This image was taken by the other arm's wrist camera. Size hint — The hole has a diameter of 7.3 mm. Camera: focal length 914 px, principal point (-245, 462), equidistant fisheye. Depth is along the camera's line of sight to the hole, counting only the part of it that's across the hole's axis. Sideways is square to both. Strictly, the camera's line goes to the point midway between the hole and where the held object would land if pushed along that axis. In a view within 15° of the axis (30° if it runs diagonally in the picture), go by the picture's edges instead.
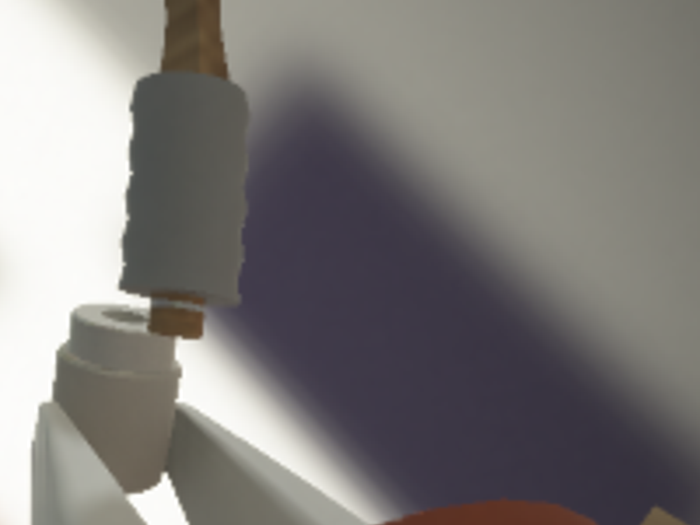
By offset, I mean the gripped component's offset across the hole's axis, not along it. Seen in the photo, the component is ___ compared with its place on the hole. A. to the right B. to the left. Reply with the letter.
A
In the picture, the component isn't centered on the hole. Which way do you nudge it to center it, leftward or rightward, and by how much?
Leftward, 7.1 mm
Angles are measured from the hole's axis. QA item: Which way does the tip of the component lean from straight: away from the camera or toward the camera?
The tip leans 18.4° toward the camera.
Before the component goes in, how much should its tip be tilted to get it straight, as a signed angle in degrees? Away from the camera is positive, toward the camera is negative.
+18.4°
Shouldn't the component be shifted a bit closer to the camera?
No
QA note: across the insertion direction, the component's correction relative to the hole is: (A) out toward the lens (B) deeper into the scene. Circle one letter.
B
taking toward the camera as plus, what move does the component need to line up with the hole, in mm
-23.8 mm
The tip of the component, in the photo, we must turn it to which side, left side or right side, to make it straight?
left
